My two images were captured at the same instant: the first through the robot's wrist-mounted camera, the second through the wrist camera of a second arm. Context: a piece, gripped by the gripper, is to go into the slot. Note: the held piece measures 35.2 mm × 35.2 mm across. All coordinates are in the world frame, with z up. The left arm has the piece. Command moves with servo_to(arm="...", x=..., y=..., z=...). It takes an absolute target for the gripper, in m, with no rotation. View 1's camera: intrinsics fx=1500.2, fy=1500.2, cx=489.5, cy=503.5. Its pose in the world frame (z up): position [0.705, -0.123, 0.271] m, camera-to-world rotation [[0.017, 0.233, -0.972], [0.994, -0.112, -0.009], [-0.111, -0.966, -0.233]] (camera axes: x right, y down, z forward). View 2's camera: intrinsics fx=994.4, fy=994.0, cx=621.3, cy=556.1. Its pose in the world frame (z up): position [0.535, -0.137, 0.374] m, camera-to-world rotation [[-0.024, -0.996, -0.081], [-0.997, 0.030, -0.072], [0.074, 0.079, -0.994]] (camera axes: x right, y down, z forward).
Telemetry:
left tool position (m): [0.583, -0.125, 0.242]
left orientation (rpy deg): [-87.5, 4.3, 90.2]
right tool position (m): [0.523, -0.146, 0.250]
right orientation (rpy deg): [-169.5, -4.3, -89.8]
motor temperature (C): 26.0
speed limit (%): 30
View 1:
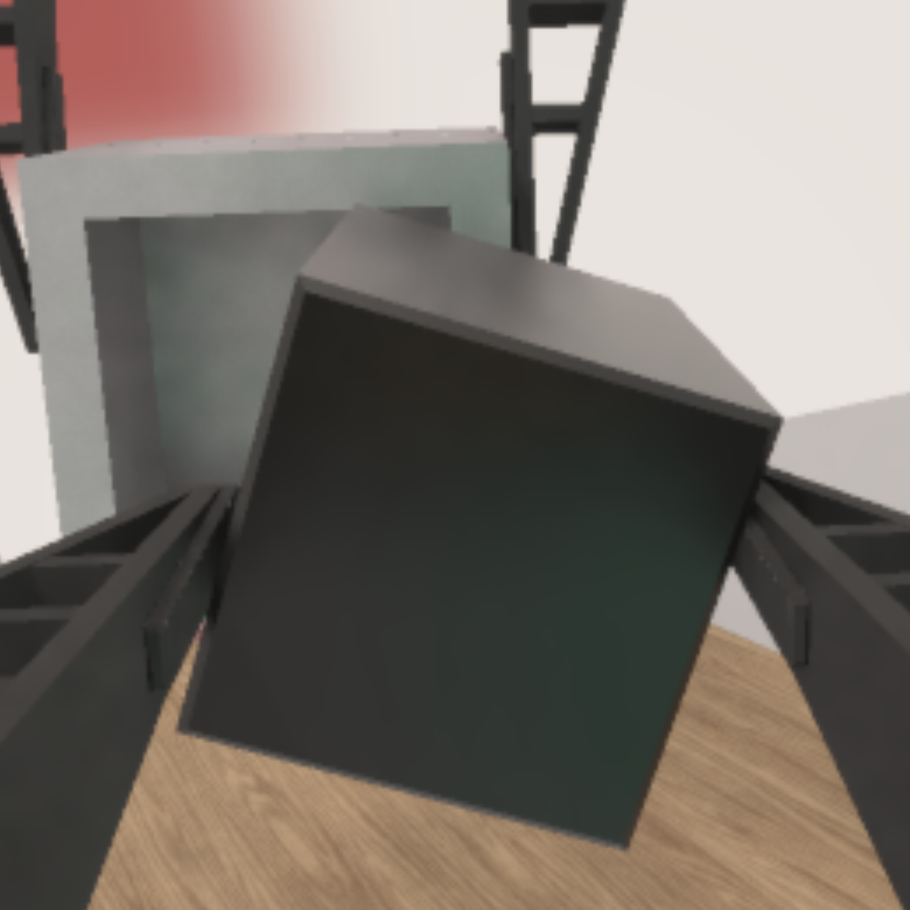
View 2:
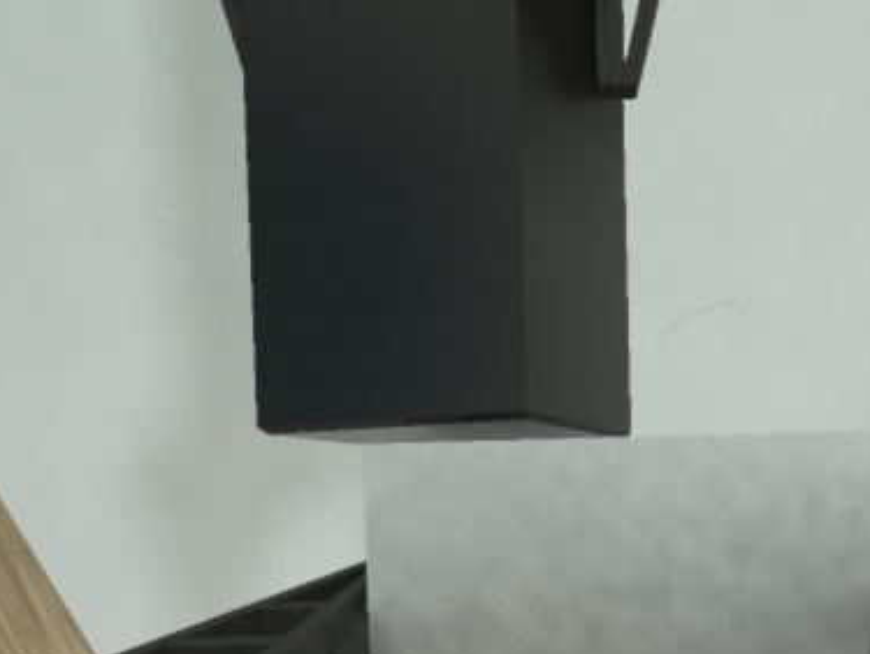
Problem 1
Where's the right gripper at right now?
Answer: [0.523, -0.146, 0.250]
